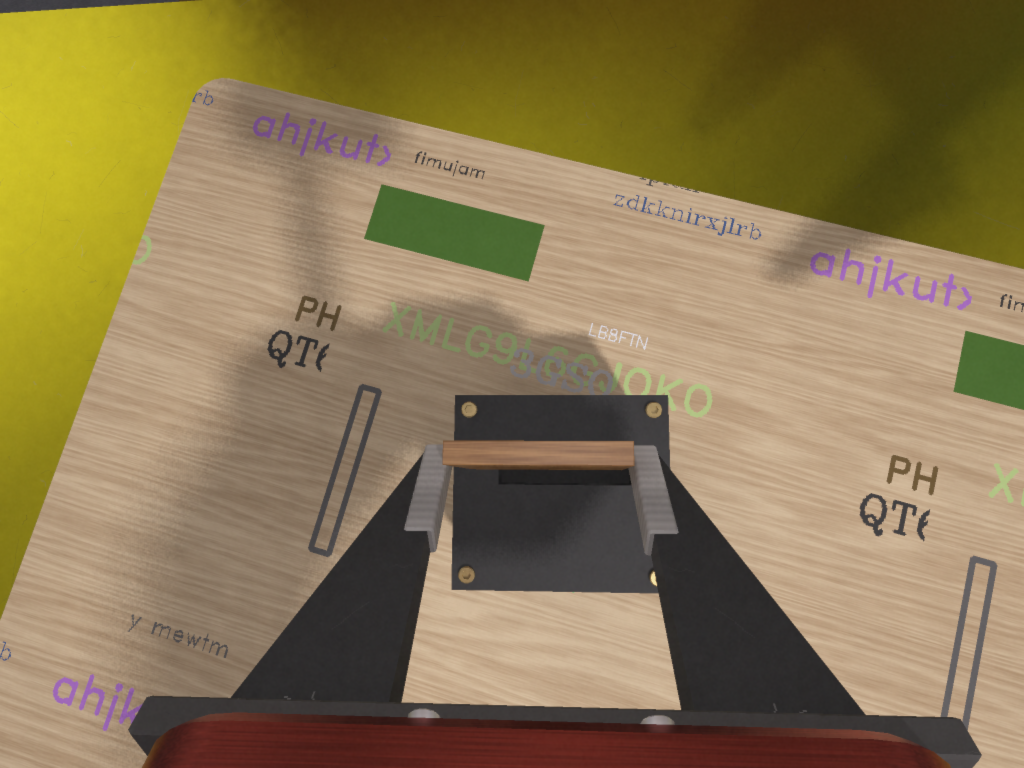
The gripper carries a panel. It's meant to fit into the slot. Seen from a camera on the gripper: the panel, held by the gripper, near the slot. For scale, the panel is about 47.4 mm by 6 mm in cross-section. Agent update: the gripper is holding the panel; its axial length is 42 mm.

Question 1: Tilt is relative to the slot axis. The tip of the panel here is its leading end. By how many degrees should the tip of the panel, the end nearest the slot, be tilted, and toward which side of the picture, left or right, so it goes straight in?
4° to the left
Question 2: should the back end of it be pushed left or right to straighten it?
right
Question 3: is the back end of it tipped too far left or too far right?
left
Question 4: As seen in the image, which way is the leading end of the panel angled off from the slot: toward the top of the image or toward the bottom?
bottom
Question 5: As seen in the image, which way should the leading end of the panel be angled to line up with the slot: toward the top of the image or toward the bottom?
top
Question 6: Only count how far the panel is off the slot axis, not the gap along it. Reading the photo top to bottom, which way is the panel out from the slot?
Toward the top
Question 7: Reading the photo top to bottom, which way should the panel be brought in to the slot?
Toward the bottom
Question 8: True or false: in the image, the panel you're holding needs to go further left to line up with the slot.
False
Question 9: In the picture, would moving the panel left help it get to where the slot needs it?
No
